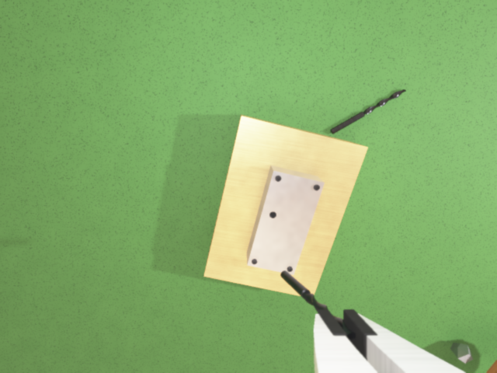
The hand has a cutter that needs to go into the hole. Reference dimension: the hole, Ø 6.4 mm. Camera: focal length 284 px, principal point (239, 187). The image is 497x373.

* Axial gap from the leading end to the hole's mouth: 65.6 mm

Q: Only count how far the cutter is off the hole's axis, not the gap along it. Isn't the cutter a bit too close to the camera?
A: No

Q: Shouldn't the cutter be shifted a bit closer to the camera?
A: Yes

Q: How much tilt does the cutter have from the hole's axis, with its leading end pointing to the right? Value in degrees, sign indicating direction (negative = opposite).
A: -15

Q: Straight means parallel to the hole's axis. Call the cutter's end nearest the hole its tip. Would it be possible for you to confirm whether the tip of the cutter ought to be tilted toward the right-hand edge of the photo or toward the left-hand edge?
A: It ought to be tilted toward the right-hand edge.
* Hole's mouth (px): (272, 214)
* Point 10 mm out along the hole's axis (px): (274, 219)

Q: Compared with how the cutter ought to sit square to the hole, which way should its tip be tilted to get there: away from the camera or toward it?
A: Toward it
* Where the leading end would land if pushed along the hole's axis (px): (272, 232)
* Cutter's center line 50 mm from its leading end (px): (319, 306)
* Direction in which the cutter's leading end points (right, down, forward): [-0.20, -0.02, 0.98]
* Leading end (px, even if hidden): (284, 274)
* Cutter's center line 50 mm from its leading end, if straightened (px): (299, 331)
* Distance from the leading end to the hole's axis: 16.5 mm
